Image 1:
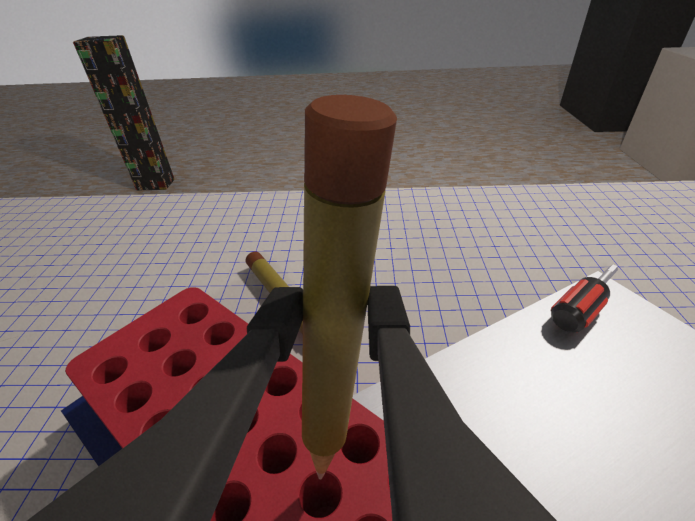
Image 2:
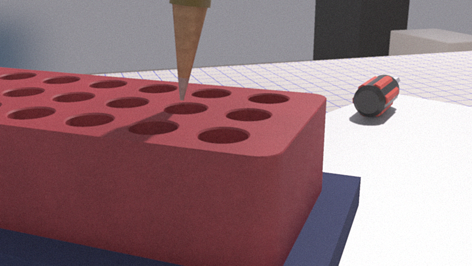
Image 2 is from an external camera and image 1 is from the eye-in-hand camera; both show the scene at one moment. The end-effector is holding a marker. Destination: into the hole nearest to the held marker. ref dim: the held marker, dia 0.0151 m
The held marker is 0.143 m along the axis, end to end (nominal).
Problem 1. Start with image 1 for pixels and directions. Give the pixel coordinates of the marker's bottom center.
[320, 477]
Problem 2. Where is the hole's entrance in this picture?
[320, 493]
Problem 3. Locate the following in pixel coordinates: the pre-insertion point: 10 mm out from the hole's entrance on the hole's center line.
[317, 482]
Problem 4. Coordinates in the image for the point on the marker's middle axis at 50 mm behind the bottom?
[326, 410]
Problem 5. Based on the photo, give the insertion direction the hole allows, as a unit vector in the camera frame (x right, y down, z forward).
[0.04, 0.78, 0.63]
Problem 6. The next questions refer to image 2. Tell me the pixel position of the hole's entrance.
[185, 108]
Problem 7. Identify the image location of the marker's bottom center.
[181, 99]
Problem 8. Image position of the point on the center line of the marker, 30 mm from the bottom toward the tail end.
[188, 20]
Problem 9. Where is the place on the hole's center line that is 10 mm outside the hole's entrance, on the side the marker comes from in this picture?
[184, 81]
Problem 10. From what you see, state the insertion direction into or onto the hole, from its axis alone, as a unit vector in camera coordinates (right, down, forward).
[0.00, 0.95, 0.31]
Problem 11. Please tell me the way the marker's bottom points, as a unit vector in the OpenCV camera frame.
[-0.11, 0.96, 0.27]
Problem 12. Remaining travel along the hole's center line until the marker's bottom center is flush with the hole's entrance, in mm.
2 mm
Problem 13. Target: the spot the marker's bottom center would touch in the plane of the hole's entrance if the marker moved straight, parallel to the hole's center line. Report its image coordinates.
[181, 104]
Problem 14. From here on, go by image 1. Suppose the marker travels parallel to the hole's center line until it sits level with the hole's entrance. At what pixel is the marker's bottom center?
[320, 479]
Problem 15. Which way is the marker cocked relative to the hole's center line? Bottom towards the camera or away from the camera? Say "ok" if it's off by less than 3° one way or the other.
ok
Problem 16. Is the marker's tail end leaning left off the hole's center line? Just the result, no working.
No
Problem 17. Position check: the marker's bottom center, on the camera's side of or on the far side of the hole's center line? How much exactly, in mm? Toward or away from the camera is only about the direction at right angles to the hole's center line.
Far side, 5 mm
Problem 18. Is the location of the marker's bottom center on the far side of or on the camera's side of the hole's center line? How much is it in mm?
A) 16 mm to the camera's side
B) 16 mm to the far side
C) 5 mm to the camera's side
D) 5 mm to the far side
D
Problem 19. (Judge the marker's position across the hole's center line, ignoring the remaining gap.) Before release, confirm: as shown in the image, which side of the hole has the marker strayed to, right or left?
Right
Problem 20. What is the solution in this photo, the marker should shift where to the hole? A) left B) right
A
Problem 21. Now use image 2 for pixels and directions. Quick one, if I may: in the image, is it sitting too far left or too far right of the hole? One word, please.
left
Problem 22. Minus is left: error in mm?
-1 mm
